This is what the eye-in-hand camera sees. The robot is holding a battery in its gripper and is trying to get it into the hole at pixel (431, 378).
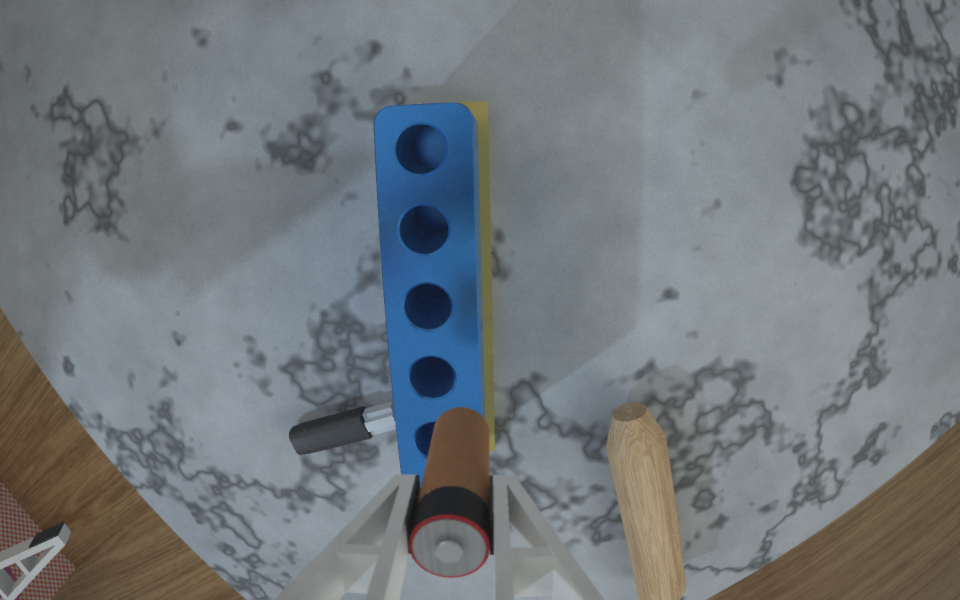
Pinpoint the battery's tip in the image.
(461, 431)
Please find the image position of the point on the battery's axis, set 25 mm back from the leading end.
(456, 479)
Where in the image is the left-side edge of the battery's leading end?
(434, 427)
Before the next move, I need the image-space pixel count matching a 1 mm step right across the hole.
3.1
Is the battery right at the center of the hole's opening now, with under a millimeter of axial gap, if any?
no
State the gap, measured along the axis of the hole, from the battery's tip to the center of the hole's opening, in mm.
38.8
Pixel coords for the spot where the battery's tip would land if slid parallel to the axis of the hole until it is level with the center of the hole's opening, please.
(467, 370)
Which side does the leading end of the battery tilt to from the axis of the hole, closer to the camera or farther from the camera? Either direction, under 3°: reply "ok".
farther
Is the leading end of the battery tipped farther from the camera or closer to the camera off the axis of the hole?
farther
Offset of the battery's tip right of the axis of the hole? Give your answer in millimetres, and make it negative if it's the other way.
10.9
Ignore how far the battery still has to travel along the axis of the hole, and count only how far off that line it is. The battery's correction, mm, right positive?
-10.9 mm
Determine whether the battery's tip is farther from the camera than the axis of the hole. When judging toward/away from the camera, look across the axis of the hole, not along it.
no
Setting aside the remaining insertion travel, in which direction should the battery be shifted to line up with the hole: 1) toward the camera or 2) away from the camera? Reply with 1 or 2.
2
